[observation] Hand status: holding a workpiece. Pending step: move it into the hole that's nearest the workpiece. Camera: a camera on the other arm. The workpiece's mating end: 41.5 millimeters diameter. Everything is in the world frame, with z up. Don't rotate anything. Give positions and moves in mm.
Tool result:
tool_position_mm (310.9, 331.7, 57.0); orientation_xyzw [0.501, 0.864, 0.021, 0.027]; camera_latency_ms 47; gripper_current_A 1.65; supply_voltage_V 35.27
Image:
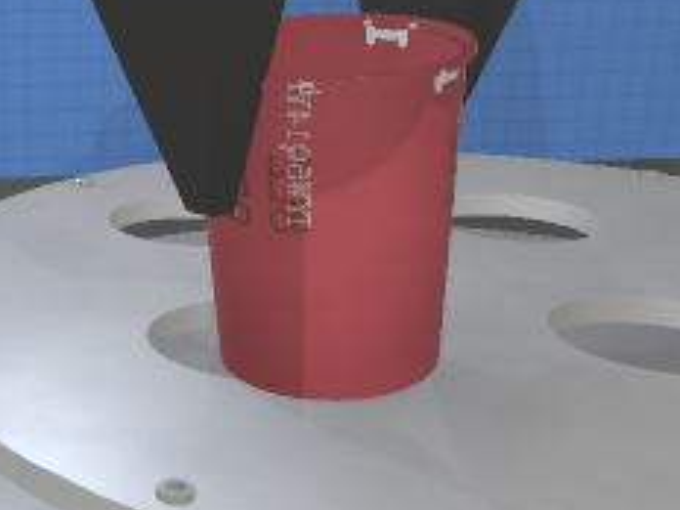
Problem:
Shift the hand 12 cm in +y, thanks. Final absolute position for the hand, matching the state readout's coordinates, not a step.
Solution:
(310.9, 451.7, 57.0)
